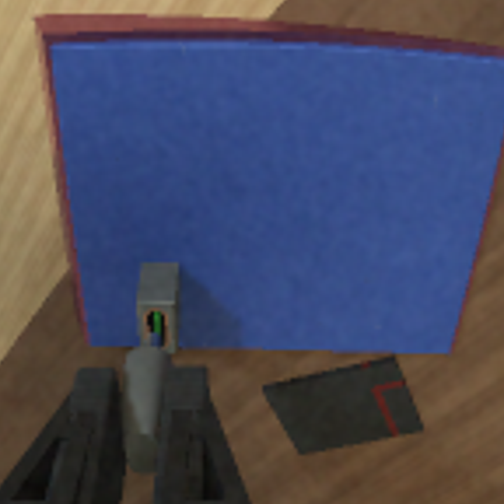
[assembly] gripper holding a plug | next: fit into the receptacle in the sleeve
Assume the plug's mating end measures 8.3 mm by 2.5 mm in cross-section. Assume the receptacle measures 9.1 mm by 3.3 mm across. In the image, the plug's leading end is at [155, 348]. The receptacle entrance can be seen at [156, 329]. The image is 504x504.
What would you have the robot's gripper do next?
Roll the plug 2° clockwise, as seen from its back end. Shift the plug 1.4 mm farther from the camera. Then push it straight in.
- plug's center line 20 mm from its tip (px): [145, 434]
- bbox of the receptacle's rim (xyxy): [147, 311, 166, 346]
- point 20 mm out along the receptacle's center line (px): [146, 409]
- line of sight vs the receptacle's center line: 43°
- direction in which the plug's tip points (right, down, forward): [0.03, -0.73, 0.68]
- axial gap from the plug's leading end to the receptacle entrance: 6.5 mm
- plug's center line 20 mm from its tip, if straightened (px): [145, 434]
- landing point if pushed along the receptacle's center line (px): [158, 323]
